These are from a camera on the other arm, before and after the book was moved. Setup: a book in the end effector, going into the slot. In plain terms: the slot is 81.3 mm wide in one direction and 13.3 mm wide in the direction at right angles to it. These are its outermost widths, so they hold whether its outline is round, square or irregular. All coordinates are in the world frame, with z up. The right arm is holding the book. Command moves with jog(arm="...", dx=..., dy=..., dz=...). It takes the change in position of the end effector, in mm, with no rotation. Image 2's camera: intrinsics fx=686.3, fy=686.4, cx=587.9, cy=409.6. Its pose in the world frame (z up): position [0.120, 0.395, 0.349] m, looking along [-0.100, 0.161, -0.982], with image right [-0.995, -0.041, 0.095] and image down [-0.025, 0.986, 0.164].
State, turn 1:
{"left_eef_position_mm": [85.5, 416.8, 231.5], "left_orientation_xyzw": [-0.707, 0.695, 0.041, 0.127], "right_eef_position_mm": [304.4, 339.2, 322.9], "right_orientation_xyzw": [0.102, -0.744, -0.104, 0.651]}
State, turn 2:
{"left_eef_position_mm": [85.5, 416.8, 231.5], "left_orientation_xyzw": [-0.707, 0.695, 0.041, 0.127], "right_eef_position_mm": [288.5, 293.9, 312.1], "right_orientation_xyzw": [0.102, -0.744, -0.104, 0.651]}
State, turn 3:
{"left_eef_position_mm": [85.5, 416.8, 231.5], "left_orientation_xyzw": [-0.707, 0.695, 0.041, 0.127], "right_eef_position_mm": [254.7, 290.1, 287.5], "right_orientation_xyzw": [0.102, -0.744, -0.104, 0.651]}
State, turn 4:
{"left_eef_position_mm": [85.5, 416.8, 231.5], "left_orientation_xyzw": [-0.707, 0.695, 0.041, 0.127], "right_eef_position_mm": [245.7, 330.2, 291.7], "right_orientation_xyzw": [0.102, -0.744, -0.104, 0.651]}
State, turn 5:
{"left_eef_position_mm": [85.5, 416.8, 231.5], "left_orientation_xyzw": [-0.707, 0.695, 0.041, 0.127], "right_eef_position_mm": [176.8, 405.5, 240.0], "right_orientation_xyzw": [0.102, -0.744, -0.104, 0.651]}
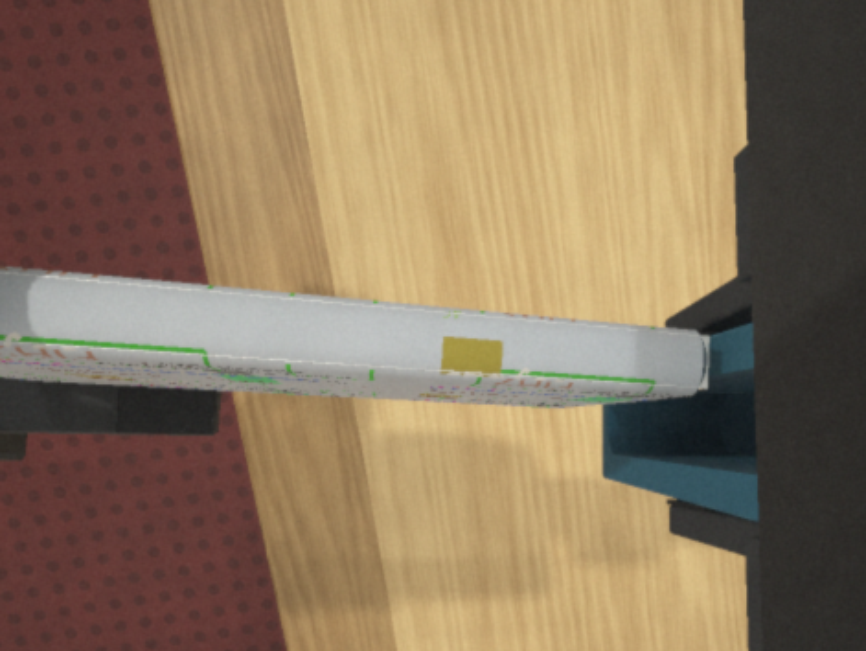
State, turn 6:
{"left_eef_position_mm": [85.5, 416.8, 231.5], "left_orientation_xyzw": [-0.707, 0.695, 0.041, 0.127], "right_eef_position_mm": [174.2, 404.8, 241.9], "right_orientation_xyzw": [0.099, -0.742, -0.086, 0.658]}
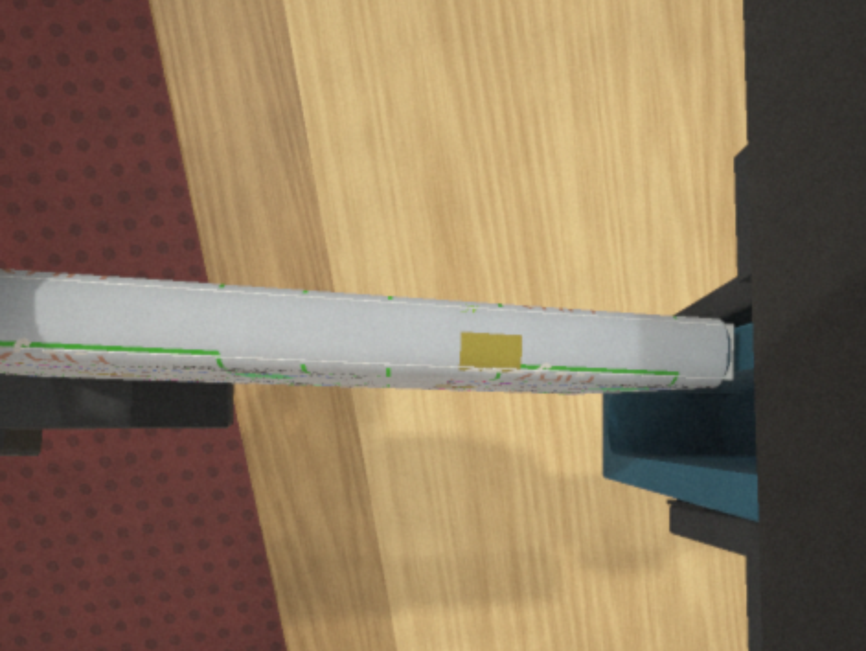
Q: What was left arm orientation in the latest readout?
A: [-0.707, 0.695, 0.041, 0.127]
